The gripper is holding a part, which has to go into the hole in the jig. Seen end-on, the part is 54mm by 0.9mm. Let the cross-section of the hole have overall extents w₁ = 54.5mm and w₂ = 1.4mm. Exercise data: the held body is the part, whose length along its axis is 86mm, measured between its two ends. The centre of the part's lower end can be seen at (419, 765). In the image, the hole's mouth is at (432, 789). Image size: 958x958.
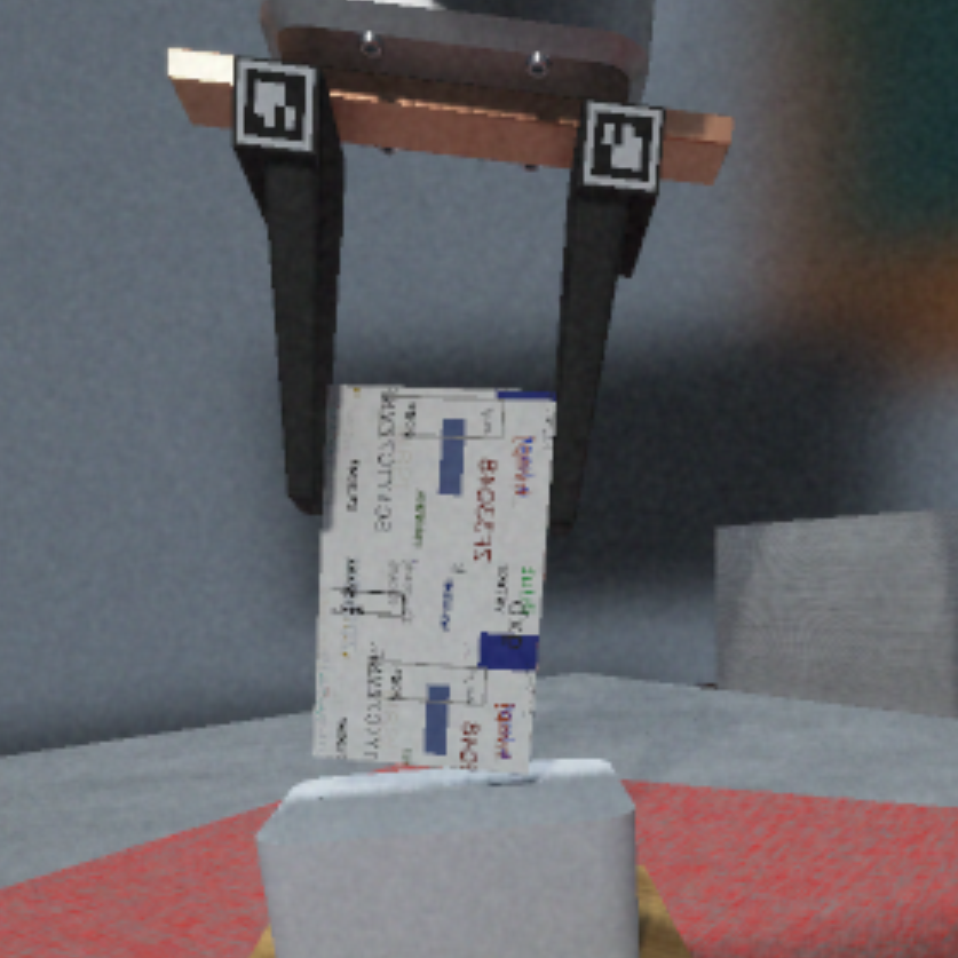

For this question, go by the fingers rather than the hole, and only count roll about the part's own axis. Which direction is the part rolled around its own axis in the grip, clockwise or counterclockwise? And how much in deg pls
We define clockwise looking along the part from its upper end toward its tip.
Clockwise, 12°

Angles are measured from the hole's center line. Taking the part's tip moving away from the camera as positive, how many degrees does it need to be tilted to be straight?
9°

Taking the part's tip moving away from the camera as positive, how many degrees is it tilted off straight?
-9°

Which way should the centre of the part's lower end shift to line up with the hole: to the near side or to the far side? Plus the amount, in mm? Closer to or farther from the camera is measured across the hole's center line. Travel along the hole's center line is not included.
Hard to tell from this view: probably between 6.0 mm to the near side and 10.0 mm to the far side. I'd look again from closer, or from another side.

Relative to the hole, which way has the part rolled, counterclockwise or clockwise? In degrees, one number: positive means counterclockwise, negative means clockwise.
-12

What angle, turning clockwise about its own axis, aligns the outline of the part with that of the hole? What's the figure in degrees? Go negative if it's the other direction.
-12

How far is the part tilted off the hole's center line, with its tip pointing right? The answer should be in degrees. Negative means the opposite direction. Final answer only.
-9

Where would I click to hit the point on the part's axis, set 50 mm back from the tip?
(431, 552)

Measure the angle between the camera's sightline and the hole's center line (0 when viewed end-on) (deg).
77°

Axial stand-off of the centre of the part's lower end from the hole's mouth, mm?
6.5 mm

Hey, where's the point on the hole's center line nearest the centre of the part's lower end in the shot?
(429, 763)

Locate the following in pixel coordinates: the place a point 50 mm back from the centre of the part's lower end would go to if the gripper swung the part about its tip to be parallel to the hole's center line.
(395, 548)

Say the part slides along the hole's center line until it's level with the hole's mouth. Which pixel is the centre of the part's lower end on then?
(422, 791)
